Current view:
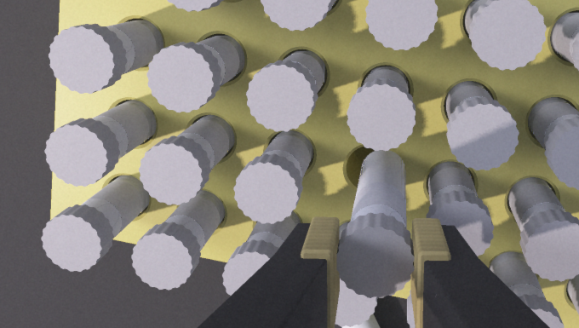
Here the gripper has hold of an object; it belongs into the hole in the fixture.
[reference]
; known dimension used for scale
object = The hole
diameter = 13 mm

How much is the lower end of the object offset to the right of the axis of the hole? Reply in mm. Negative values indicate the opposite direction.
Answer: 3.6
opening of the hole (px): (369, 169)
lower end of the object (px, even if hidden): (383, 169)
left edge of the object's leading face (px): (363, 166)
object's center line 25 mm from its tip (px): (380, 203)
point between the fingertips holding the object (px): (375, 255)
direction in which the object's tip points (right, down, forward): [0.09, -0.28, 0.96]
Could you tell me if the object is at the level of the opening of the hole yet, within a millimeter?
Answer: yes
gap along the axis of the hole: 0.2 mm
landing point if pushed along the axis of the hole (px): (383, 169)
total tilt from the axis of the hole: 0°
